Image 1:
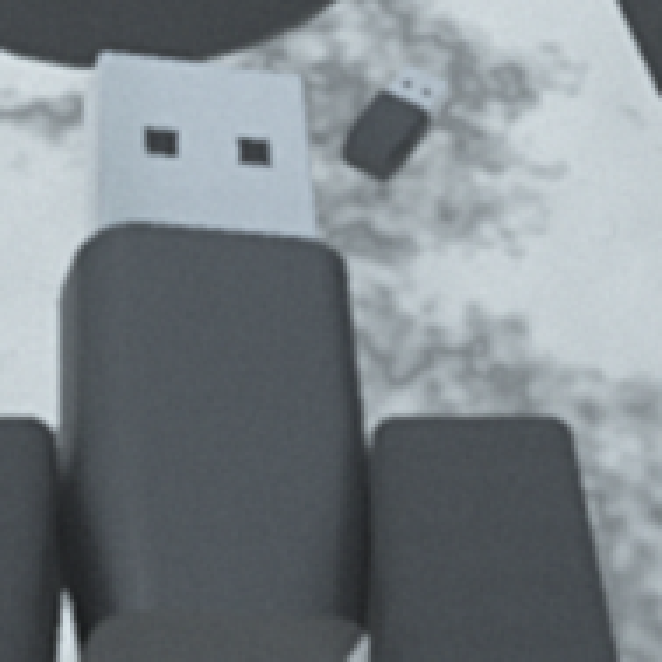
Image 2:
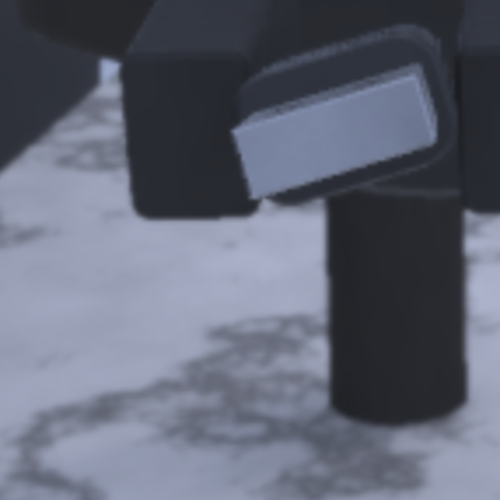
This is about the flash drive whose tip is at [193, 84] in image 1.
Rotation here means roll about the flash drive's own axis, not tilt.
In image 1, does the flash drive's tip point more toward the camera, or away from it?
away
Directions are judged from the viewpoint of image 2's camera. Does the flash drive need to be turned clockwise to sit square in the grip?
yes
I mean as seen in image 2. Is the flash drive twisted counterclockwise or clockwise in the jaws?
counterclockwise
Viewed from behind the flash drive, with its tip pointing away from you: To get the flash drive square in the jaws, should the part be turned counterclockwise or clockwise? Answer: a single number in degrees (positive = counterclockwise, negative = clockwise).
+16
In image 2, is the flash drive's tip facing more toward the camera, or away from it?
toward
